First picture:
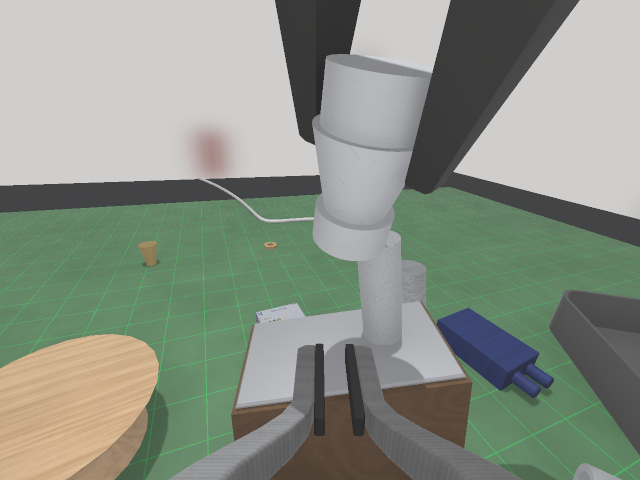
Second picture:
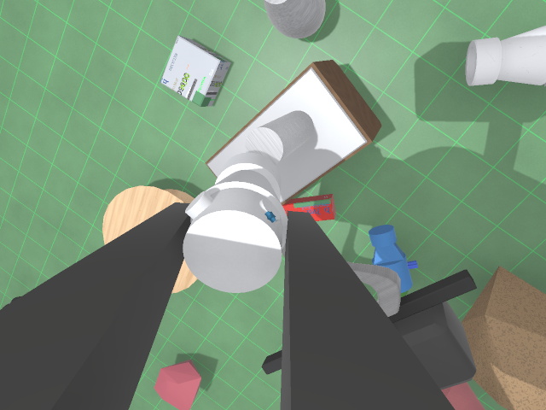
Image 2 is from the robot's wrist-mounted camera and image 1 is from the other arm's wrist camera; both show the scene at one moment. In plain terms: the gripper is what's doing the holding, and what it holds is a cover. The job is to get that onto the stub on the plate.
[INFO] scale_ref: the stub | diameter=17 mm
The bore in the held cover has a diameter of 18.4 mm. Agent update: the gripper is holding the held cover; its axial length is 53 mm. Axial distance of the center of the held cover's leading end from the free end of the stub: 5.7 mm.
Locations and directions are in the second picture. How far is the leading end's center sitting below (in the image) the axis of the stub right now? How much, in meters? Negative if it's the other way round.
0.013

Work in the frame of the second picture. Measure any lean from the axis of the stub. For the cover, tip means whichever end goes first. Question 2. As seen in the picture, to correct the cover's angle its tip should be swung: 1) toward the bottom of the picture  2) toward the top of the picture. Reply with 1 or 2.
1
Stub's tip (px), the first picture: (378, 238)
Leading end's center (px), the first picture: (348, 236)
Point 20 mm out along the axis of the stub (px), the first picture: (375, 187)
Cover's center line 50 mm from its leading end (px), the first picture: (382, 76)
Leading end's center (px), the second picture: (250, 181)
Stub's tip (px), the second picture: (263, 147)
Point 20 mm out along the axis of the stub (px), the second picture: (242, 160)
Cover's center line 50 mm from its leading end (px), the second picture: (233, 248)
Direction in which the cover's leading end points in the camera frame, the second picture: [0.04, -0.45, 0.89]
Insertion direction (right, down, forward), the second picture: [0.37, -0.37, 0.85]
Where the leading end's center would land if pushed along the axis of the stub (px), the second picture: (255, 177)
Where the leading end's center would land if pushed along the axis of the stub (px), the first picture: (350, 250)

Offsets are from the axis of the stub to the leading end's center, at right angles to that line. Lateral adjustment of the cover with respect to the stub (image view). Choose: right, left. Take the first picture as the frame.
Right

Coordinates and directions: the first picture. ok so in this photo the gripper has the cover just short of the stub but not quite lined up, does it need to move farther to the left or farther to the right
farther to the right

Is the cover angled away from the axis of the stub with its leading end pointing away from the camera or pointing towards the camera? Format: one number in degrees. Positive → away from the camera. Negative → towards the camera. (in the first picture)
13

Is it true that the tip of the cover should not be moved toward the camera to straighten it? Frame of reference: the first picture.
No

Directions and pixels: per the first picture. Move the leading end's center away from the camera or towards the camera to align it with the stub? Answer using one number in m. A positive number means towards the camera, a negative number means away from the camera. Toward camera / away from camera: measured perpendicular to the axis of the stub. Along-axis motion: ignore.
-0.009

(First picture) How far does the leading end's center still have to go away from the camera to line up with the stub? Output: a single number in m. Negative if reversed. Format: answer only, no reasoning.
0.009
